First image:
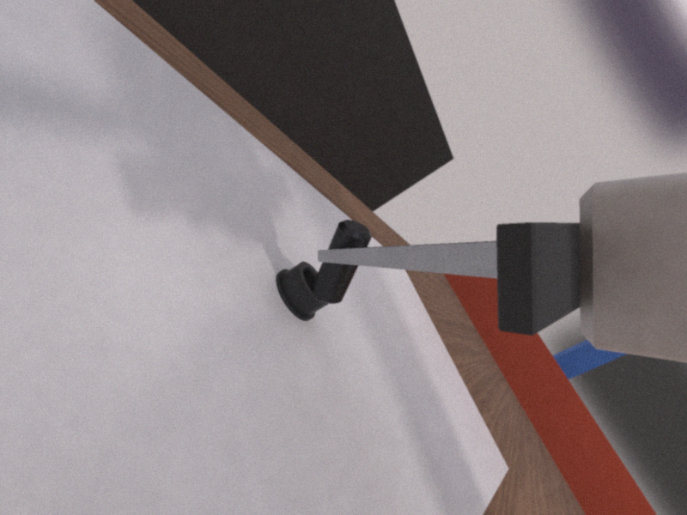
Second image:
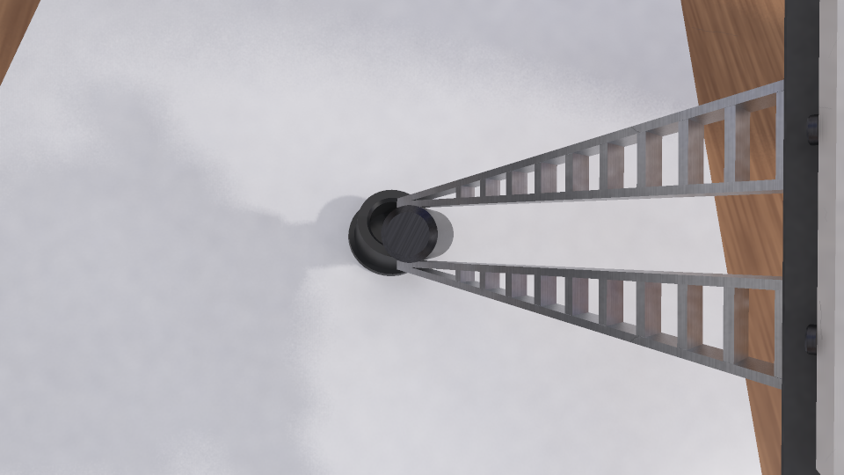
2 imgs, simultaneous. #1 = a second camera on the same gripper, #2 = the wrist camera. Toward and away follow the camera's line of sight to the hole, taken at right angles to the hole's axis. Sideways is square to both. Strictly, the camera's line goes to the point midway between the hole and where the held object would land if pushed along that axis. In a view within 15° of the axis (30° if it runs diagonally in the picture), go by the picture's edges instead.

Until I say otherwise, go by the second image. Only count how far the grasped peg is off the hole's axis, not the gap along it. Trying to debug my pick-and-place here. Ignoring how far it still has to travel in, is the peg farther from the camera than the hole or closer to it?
Closer
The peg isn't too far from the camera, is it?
No, it isn't.
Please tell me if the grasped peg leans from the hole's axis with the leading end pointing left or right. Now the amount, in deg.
right, 10°
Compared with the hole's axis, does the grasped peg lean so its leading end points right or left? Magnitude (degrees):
right, 10°
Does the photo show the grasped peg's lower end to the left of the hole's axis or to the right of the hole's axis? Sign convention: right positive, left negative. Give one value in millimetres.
13.1
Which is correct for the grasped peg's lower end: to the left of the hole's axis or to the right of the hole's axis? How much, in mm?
right, 13.1 mm
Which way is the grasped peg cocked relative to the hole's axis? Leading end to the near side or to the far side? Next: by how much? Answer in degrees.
far side, 32°
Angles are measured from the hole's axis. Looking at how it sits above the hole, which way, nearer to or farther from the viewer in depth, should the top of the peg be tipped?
Away from the viewer
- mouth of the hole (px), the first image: [314, 283]
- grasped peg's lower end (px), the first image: [326, 296]
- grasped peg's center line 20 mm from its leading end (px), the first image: [340, 262]
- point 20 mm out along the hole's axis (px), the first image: [346, 263]
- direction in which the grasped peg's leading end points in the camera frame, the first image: [-0.37, 0.82, 0.43]
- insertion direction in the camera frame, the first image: [-0.81, 0.51, 0.27]
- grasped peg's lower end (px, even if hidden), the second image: [430, 234]
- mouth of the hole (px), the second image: [394, 222]
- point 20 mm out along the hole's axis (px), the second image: [405, 195]
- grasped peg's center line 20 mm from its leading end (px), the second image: [420, 234]
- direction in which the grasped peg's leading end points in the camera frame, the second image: [0.19, -0.01, 0.98]
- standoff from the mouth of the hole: 5.3 mm
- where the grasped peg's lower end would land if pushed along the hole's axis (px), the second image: [427, 240]
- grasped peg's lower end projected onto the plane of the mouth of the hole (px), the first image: [317, 301]
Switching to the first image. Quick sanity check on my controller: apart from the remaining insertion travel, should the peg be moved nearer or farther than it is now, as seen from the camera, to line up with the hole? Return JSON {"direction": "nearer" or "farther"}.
{"direction": "farther"}
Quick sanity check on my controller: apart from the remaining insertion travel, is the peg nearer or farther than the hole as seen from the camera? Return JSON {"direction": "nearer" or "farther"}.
{"direction": "nearer"}
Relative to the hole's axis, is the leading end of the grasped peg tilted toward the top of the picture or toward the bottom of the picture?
down
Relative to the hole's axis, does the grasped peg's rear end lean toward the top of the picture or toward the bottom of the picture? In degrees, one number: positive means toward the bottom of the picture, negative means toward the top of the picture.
-30
